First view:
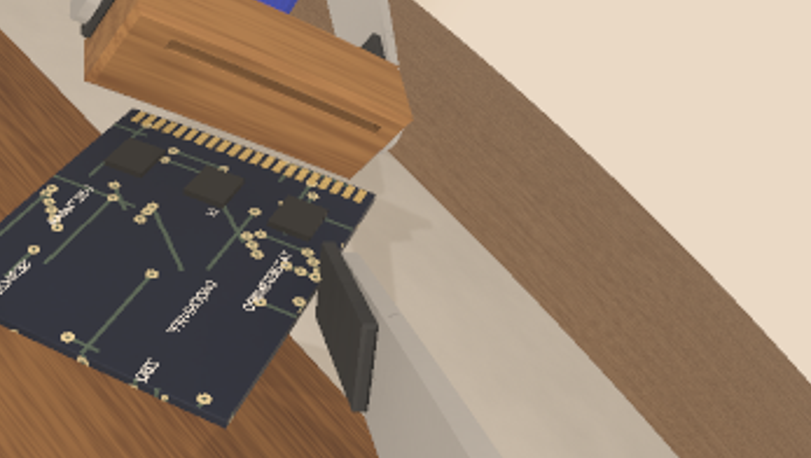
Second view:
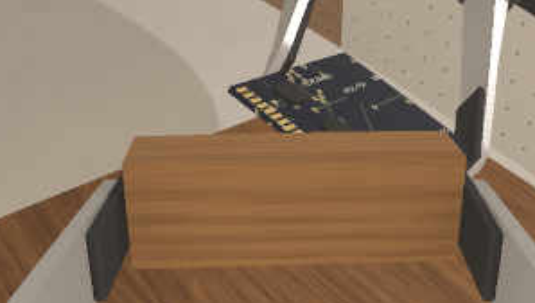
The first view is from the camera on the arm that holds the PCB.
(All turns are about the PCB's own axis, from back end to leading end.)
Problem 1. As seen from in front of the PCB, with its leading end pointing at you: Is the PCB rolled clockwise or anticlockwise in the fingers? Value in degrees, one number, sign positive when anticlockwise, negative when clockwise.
3
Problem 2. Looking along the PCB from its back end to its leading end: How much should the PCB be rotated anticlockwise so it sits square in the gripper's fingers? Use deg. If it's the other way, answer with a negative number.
3
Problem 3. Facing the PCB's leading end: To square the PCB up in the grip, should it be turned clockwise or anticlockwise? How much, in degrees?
clockwise, 3°
